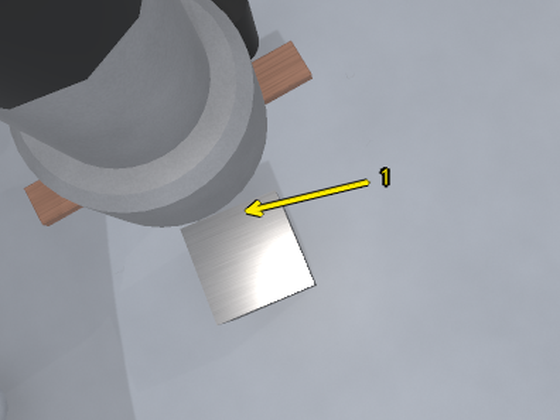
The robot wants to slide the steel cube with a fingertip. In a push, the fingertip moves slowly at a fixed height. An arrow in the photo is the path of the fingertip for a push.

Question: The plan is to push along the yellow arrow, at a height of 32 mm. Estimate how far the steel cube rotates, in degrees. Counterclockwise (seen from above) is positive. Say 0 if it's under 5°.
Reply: 33
